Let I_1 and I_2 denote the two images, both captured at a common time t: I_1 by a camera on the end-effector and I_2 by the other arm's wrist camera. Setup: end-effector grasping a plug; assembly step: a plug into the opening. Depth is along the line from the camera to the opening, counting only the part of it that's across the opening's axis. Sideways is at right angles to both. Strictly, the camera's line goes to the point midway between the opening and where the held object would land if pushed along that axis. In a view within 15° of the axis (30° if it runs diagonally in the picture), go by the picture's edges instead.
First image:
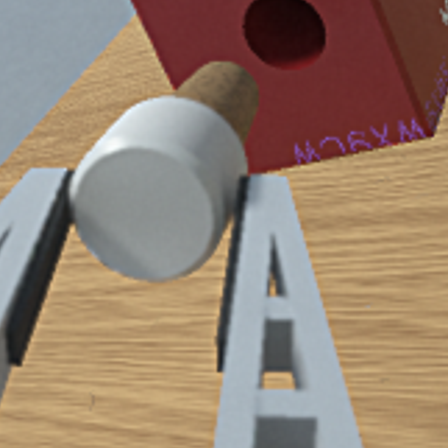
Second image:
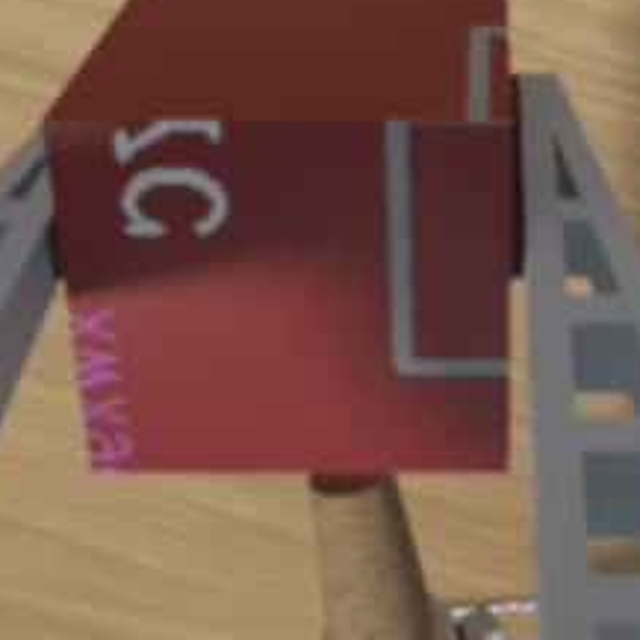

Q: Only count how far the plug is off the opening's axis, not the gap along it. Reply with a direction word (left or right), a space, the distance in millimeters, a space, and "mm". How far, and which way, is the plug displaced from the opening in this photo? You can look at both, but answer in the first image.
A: left 2 mm
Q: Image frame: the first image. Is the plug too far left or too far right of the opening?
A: left
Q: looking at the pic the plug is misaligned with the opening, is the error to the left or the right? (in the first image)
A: to the left
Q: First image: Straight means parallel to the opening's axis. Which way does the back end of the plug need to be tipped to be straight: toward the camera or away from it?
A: The back end needs to be tipped away from the camera.
